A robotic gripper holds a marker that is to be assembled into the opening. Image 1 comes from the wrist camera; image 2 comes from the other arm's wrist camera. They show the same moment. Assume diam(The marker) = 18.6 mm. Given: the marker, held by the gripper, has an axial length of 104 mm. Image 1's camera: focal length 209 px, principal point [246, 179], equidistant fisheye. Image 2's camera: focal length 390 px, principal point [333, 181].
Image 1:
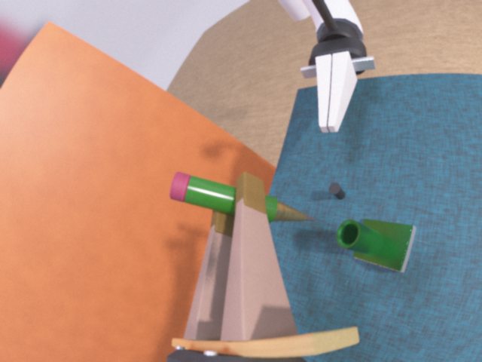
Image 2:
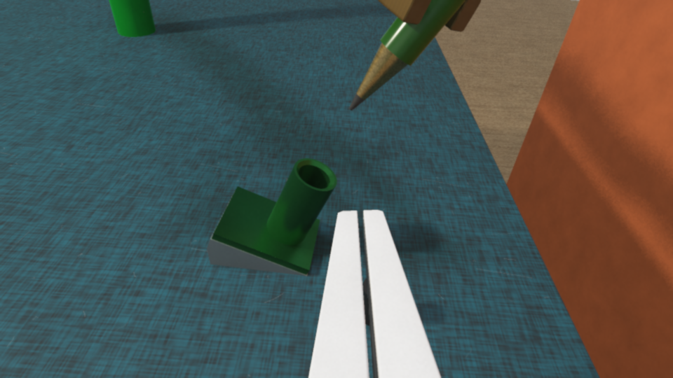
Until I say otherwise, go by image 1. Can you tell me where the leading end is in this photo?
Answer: [313, 219]
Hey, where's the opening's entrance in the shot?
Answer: [347, 233]
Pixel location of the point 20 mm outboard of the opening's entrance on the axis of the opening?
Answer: [334, 228]
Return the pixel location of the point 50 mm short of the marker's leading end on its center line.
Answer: [251, 205]
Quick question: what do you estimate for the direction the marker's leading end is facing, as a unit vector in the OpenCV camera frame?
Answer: [0.95, 0.26, 0.19]
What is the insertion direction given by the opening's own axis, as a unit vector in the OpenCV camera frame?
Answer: [0.85, 0.38, 0.36]
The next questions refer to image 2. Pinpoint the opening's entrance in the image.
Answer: [315, 174]
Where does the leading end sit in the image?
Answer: [350, 109]
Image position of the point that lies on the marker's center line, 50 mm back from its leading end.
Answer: [418, 24]
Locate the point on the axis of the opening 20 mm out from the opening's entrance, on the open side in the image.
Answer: [329, 148]
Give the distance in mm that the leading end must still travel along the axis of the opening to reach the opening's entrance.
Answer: 45.9 mm
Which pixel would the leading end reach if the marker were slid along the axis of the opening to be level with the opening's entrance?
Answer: [315, 174]
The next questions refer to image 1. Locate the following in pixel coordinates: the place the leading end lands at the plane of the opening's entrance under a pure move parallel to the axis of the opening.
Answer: [347, 233]
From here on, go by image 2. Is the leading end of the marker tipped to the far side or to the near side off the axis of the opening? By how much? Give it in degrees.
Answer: near side, 9 degrees
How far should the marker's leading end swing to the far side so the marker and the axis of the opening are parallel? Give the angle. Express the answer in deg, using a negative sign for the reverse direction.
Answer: 9
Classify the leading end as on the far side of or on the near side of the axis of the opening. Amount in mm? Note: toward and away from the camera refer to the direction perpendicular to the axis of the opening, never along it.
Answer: 0.0 mm
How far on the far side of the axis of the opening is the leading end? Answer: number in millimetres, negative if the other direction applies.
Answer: 0.0
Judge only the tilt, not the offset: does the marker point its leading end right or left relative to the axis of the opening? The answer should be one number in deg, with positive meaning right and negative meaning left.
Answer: -10
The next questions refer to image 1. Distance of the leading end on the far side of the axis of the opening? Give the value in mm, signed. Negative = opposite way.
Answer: -0.1
